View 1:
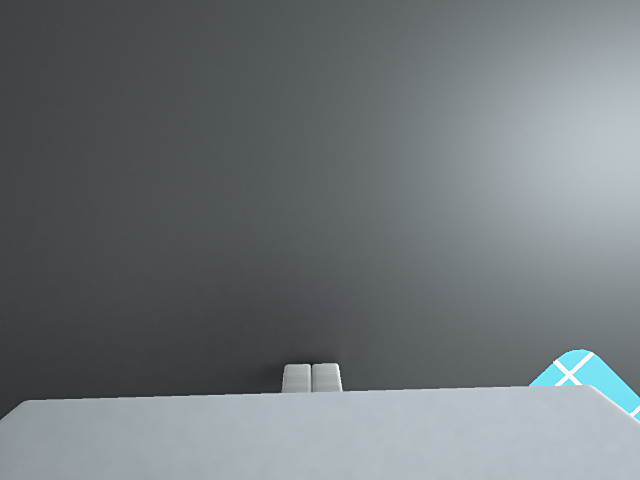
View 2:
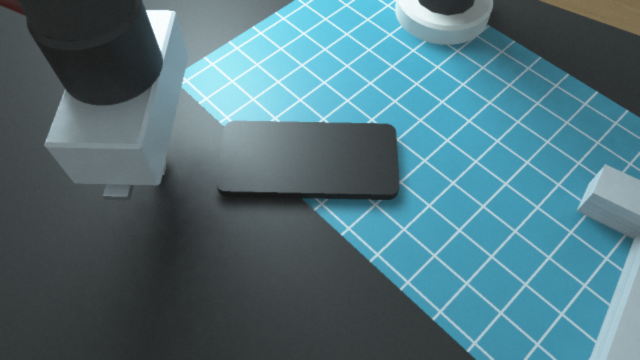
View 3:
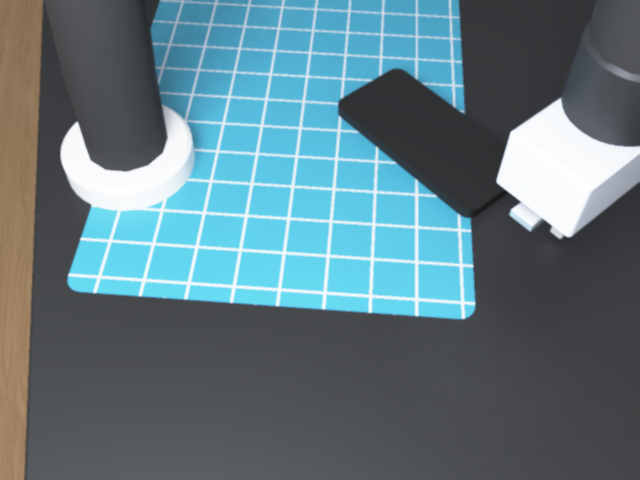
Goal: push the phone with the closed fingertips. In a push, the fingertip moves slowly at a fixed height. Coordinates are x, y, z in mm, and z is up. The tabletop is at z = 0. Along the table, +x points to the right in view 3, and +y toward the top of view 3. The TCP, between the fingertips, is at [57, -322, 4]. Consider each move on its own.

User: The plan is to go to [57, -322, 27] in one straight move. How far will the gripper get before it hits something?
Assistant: All the way

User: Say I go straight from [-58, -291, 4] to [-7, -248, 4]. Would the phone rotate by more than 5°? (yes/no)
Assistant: yes

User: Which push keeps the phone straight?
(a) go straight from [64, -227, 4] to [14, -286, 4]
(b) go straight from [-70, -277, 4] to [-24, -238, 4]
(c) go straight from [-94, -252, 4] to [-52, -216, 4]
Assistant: (b)

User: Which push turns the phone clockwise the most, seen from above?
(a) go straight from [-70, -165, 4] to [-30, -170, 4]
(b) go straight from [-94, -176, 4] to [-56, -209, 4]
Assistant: (a)

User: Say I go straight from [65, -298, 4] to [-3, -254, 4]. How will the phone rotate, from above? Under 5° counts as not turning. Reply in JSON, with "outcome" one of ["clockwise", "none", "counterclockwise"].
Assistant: {"outcome": "none"}

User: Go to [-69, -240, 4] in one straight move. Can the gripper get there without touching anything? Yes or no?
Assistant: No

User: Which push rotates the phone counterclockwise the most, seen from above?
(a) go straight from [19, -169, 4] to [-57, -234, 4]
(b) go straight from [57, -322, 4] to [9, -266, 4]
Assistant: (a)

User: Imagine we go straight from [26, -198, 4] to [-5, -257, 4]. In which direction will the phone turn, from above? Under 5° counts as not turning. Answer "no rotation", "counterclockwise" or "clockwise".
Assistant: clockwise

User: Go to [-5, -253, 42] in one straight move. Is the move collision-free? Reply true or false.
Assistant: true

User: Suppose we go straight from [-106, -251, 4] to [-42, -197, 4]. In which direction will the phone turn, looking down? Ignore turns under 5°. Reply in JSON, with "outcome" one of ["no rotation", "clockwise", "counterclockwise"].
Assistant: {"outcome": "clockwise"}

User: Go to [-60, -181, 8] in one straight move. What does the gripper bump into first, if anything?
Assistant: The phone

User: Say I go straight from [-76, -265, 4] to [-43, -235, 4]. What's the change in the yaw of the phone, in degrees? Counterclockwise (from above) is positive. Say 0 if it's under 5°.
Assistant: -16
